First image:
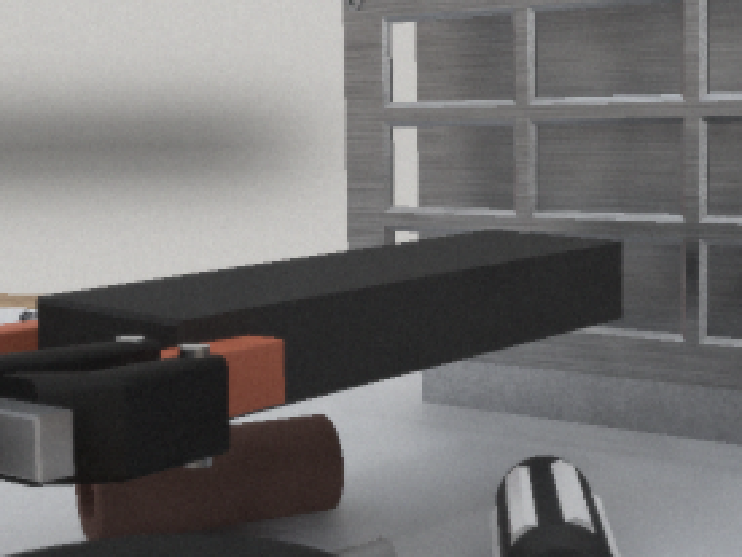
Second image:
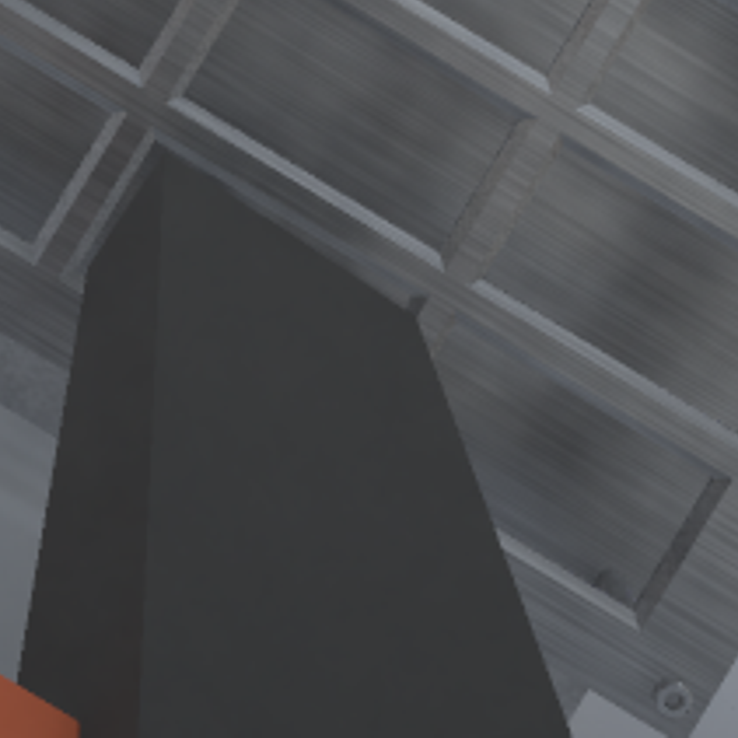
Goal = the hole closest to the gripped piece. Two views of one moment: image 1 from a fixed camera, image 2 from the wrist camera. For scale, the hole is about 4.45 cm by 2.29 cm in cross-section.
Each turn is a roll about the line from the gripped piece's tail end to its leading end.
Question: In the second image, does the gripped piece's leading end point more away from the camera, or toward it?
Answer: Away
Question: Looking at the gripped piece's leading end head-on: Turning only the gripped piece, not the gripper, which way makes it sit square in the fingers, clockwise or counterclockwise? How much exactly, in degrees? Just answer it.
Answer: Clockwise, 2 degrees
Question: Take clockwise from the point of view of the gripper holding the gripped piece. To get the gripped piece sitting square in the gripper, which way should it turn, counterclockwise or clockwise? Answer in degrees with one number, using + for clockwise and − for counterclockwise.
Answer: -2
